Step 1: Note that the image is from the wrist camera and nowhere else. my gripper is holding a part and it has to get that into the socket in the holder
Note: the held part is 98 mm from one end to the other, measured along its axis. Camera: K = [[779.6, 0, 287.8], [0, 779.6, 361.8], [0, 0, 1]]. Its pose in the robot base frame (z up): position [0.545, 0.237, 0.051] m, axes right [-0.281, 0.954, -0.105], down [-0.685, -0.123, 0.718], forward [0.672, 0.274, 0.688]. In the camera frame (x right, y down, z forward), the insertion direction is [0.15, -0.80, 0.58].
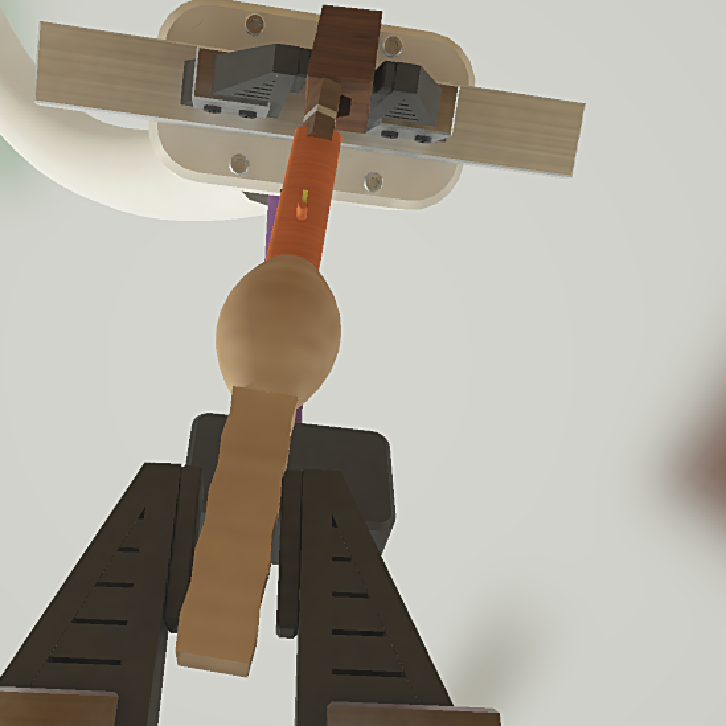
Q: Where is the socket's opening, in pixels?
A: (336, 105)
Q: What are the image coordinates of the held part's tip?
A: (327, 91)
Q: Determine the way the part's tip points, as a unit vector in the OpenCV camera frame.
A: [0.15, -0.80, 0.58]
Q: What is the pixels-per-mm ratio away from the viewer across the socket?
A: 4.7
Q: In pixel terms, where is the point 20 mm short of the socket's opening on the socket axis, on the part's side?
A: (323, 179)
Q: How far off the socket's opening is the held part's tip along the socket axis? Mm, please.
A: 1.4 mm
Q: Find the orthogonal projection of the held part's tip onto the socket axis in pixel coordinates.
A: (335, 110)
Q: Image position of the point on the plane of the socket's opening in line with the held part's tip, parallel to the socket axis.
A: (328, 86)
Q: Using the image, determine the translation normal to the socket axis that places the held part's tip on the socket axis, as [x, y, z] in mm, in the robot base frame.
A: [-0.2, 2.1, 3.6]
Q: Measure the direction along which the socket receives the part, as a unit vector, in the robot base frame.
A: [0.90, 0.40, -0.19]
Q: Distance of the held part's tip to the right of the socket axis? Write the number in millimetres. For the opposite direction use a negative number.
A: -2.2
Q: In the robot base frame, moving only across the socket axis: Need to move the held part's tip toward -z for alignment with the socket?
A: No
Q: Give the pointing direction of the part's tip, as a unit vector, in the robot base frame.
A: [0.90, 0.40, -0.19]
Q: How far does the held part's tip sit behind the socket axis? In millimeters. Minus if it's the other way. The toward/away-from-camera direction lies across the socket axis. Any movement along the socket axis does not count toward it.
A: -3.6
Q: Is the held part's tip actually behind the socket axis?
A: No
